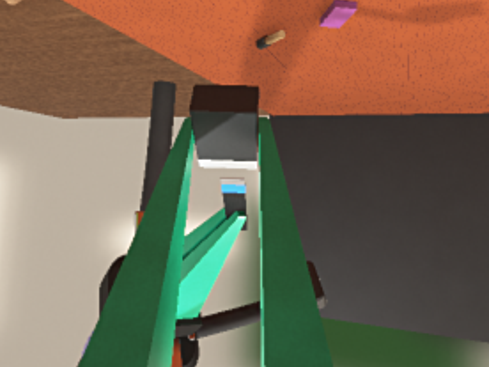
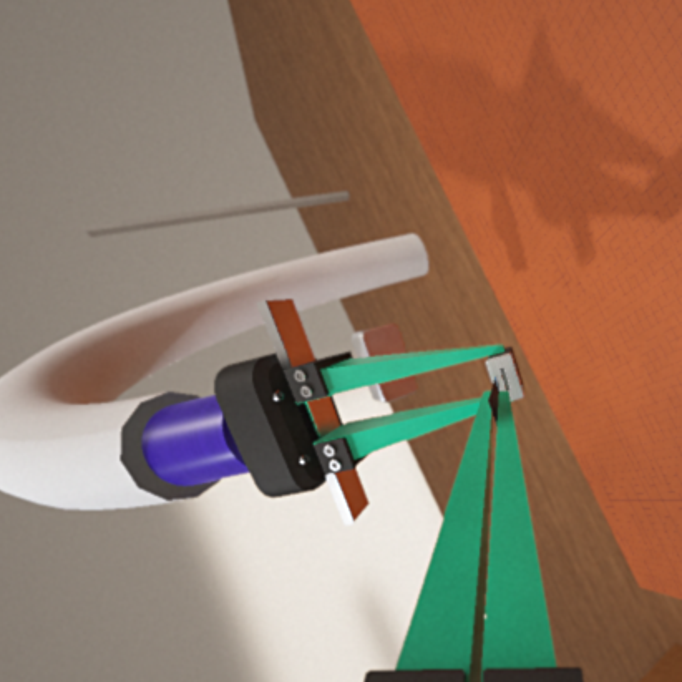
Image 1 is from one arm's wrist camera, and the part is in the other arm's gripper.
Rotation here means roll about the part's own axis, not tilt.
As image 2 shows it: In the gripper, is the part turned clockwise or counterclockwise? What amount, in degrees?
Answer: 16° counterclockwise

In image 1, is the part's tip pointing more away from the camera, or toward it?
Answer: Toward
